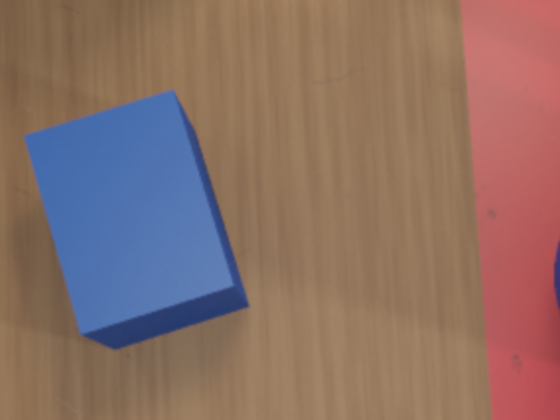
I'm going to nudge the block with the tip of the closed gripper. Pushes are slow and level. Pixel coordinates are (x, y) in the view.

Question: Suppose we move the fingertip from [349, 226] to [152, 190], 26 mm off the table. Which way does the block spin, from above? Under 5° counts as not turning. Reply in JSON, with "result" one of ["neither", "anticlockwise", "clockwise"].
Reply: {"result": "anticlockwise"}

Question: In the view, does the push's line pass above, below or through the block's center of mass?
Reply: Above it

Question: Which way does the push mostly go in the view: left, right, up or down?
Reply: left
